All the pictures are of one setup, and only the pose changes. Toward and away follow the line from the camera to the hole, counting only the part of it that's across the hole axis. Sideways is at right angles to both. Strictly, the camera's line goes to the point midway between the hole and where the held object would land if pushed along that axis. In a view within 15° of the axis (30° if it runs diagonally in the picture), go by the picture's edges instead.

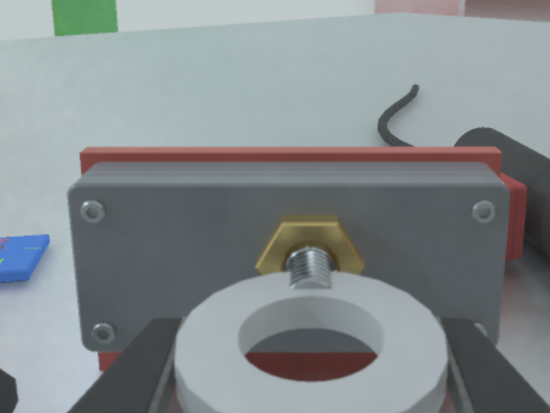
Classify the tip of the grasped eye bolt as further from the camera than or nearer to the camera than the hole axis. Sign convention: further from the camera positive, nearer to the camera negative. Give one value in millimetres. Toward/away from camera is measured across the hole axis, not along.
0.0
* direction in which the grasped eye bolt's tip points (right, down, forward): [-0.01, -0.23, 0.97]

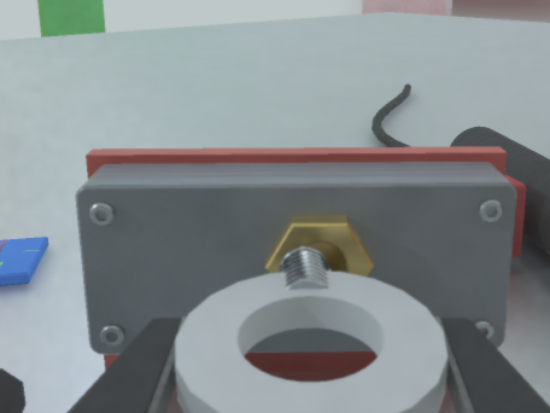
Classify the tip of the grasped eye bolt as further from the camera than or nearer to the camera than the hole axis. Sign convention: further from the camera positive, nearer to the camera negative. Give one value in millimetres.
-0.6
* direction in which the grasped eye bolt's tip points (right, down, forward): [-0.05, -0.24, 0.97]

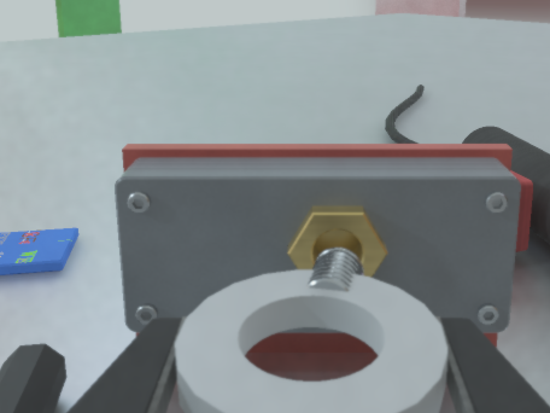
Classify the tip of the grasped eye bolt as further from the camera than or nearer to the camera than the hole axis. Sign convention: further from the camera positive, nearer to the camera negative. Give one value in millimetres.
-2.4
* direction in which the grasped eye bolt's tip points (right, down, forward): [0.21, -0.23, 0.95]

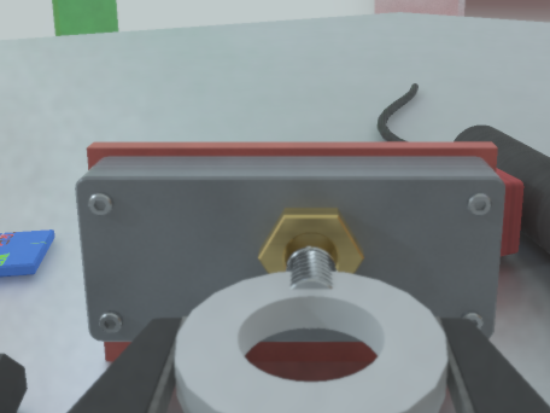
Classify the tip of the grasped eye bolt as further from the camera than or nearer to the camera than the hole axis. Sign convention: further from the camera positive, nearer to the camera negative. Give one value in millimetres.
0.0
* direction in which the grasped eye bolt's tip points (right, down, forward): [0.00, -0.23, 0.97]

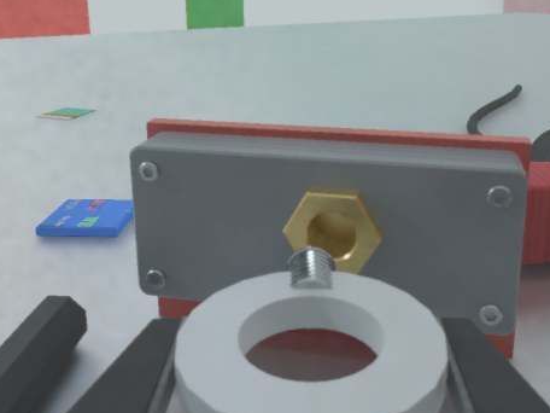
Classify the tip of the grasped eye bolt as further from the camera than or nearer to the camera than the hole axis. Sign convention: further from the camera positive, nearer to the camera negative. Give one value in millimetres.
1.9
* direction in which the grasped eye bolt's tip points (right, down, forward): [0.00, -0.23, 0.97]

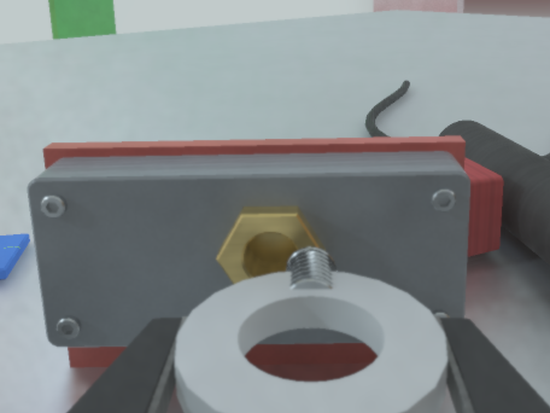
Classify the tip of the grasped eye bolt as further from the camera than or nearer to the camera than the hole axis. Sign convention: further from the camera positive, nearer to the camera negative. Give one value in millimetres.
1.1
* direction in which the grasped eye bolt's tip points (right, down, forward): [0.00, -0.23, 0.97]

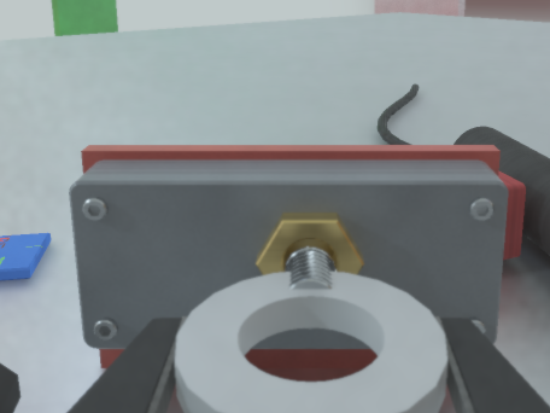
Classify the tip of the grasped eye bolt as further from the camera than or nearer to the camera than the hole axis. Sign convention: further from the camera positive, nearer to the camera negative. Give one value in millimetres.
0.0
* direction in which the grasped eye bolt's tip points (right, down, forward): [-0.01, -0.23, 0.97]

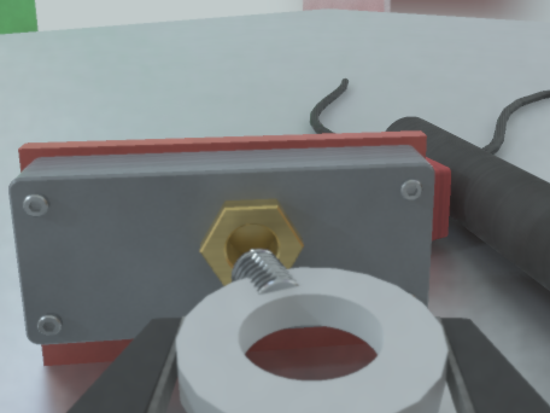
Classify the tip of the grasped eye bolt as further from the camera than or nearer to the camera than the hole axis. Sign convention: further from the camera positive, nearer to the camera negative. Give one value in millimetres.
0.2
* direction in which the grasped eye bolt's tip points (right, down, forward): [-0.41, -0.23, 0.88]
